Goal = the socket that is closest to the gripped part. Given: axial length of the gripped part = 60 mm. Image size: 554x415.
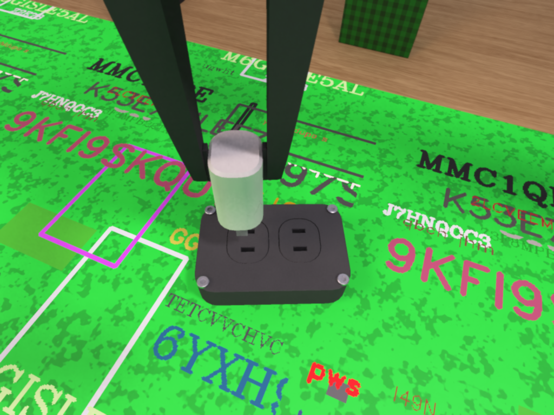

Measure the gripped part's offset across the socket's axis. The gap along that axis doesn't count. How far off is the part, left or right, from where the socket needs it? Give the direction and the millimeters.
3 mm left
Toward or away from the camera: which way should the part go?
Toward the camera
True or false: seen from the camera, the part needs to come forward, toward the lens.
True
